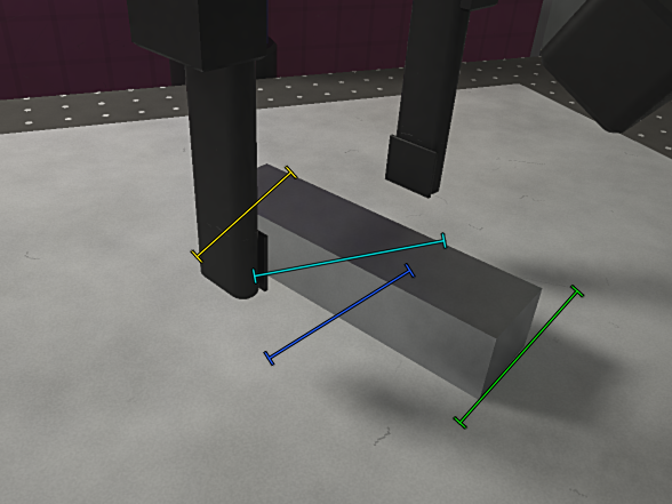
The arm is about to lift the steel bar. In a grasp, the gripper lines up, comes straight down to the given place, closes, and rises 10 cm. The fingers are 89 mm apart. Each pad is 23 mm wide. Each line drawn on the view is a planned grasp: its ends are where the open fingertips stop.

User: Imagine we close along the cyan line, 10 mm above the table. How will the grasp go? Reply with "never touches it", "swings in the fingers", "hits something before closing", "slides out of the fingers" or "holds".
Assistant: swings in the fingers
